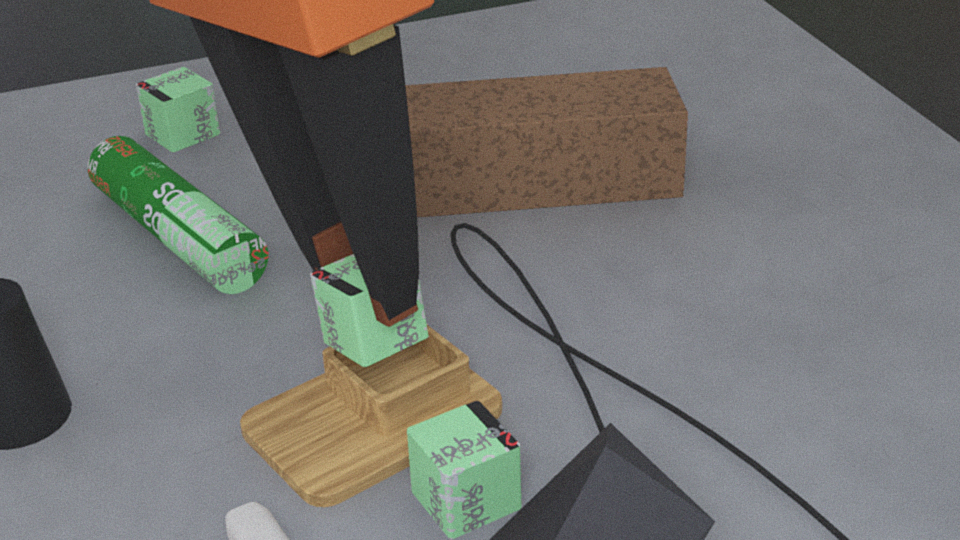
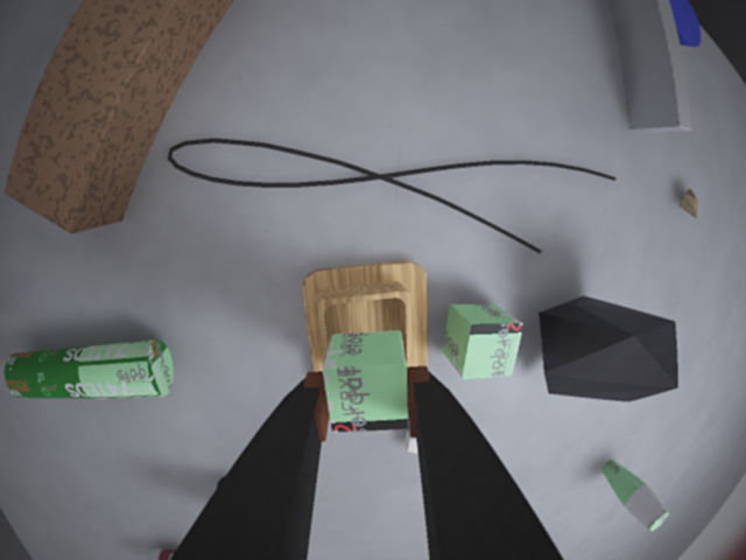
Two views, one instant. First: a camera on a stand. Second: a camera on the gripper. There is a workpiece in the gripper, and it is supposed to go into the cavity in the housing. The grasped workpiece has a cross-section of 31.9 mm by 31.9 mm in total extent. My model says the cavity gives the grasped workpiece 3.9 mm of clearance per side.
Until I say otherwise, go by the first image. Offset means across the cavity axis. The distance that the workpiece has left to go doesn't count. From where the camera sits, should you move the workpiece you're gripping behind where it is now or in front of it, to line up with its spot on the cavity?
Behind
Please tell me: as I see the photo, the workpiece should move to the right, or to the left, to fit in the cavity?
To the right
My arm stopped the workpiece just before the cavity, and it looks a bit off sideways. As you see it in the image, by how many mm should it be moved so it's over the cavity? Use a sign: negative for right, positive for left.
-7.2 mm
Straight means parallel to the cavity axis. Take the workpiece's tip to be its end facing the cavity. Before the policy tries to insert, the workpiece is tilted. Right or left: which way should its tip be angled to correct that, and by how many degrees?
Left, 5 degrees
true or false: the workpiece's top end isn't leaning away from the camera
false
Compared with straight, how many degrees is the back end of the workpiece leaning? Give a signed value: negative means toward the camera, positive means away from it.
+8°
